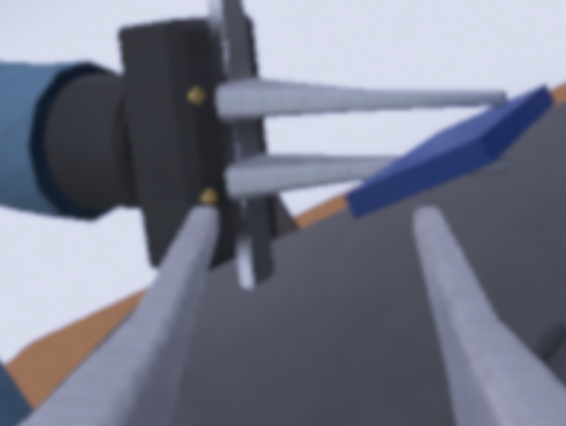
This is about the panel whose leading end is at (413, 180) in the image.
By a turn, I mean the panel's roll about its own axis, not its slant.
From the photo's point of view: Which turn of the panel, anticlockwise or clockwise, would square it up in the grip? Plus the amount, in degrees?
21° clockwise
